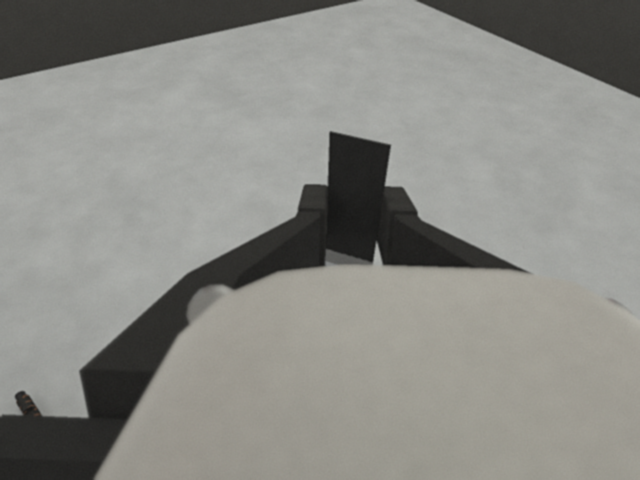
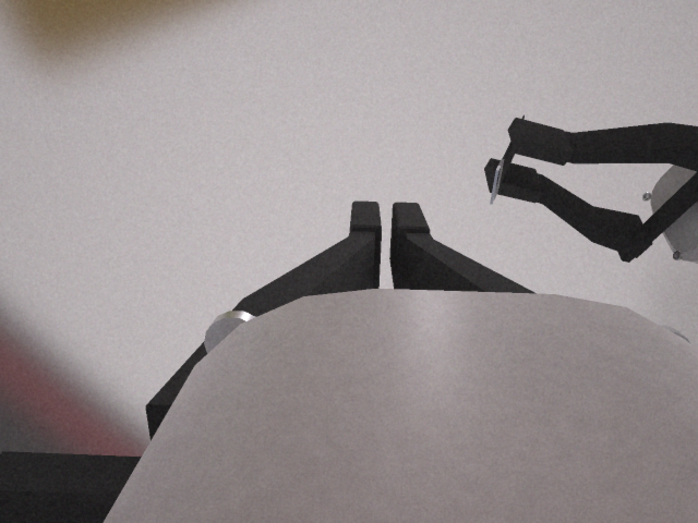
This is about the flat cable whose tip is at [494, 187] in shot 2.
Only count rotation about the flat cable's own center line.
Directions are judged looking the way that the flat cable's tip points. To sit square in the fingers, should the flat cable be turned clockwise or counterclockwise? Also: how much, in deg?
counterclockwise, 19.1 degrees

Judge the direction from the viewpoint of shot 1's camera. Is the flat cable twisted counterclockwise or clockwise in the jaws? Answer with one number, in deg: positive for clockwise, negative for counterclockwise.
19.1
